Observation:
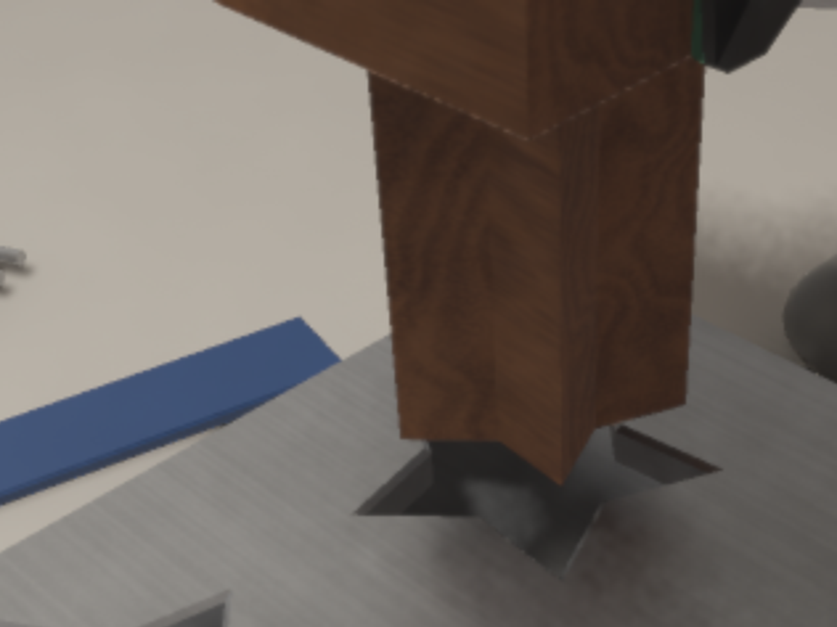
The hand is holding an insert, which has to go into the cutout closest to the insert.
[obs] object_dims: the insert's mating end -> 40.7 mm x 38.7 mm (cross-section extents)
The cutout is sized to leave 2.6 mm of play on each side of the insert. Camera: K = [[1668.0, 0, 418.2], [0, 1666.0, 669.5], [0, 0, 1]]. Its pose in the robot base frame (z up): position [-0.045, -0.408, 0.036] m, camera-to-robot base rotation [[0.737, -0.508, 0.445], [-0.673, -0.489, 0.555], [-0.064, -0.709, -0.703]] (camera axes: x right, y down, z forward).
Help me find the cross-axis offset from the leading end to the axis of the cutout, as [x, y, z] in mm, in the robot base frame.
[-1.8, 0.0, 0.0]
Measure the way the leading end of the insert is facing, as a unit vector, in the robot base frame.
[0.00, 0.00, -1.00]
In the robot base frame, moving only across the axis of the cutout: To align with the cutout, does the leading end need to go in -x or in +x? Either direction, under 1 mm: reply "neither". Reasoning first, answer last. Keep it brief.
Move right ≈ -1.3 mm, along [0.71, -0.70, 0.00]
Move away from the camera ≈ -1.2 mm, along [0.70, 0.71, 0.00]
x: -1.3 × 0.71 + -1.2 × 0.7 = -1.8 mm
Answer: -x
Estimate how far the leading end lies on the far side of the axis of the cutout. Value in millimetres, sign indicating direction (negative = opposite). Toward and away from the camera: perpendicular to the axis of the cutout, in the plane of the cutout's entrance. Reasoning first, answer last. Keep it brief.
Leading end at [536, 401], cutout at [528, 455]
Gap along the axis ≈ 8.8 mm
Pushed straight in, it lands at [537, 450]
Its miss has a component of 5.1 px away from the camera
Scale that way ≈ 4.14 px/mm
Offset = 5.1 / 4.14 = 1.2 mm
Answer: 1.2
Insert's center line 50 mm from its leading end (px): [529, 68]
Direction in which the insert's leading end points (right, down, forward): [0.07, 0.71, 0.70]
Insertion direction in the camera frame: [0.06, 0.71, 0.70]
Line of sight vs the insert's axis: 54°
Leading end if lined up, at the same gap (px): [527, 406]
